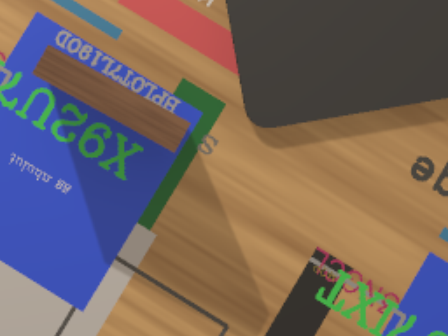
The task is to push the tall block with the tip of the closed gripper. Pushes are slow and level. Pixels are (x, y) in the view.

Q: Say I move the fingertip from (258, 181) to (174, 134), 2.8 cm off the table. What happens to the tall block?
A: It slides along with almost no turn.
